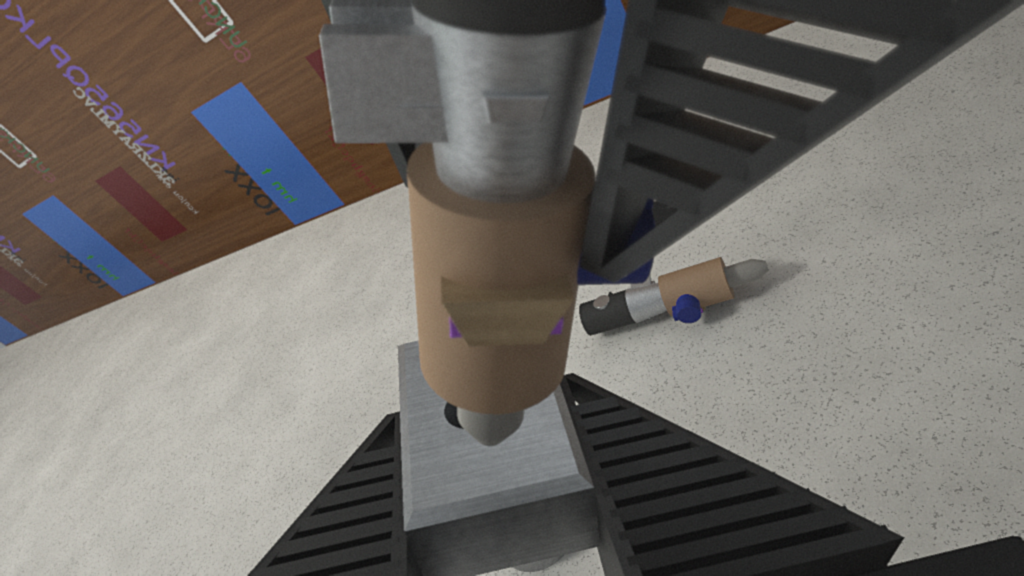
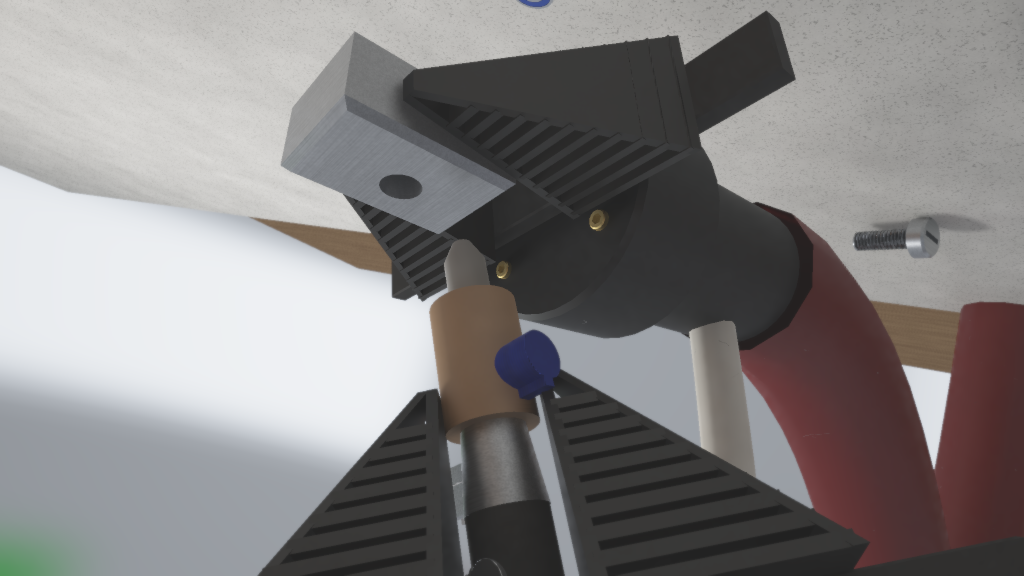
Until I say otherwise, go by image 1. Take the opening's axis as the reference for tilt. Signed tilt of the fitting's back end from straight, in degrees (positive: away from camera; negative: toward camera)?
-6°
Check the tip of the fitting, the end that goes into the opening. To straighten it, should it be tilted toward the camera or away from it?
Toward the camera
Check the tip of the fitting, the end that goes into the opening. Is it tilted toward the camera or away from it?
Away from it
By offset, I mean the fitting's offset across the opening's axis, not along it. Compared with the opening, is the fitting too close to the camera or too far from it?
Too close
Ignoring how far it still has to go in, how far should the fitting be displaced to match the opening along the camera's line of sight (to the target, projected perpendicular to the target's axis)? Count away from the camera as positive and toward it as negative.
+14.9 mm
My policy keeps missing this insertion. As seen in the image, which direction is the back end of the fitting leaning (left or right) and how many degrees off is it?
Right, 10 degrees
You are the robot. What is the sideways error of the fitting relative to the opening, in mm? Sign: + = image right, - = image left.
+1.8 mm
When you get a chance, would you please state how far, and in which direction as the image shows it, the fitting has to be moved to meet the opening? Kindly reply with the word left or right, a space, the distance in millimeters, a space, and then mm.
left 1.8 mm
